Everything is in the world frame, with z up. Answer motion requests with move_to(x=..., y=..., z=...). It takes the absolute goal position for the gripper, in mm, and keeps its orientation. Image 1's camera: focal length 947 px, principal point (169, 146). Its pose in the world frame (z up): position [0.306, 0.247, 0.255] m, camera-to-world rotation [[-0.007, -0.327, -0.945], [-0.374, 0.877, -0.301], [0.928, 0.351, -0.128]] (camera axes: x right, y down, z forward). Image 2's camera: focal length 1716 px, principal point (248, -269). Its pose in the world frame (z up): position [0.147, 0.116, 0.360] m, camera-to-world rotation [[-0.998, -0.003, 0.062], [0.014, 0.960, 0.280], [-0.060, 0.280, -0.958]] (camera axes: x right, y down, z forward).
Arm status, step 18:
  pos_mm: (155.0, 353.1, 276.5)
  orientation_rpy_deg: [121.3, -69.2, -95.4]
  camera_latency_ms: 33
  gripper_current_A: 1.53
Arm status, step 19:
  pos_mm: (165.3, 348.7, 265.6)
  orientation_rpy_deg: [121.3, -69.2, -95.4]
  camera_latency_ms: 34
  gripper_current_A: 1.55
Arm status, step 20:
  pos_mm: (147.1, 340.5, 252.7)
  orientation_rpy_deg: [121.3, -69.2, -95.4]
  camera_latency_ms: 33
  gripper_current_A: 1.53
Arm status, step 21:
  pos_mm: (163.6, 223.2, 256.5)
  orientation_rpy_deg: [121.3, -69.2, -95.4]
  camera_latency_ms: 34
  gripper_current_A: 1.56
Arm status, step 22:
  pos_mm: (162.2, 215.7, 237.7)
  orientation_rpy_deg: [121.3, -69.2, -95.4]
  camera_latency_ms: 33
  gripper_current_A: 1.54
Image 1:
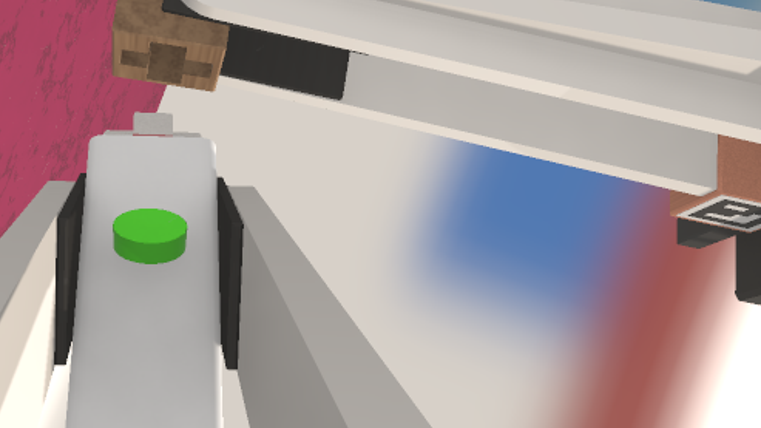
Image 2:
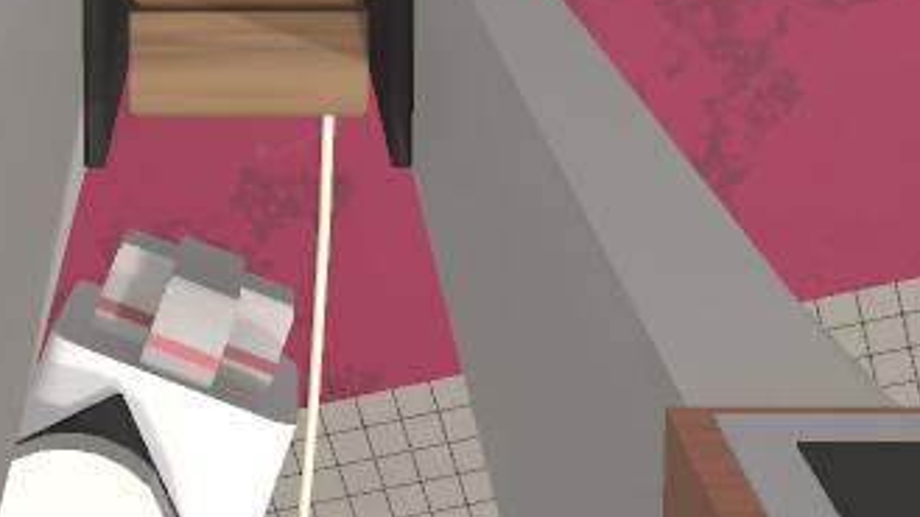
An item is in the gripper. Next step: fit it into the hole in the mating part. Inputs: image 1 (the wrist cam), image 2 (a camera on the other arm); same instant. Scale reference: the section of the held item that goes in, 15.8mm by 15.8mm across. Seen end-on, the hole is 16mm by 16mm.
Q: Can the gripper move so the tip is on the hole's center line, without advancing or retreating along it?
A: move_to(x=159.0, y=215.7, z=237.5)
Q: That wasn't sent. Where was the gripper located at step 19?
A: (165.3, 348.7, 265.6)
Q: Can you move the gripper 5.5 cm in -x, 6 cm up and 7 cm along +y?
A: move_to(x=107.2, y=285.7, z=297.7)
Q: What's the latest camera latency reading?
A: 33 ms
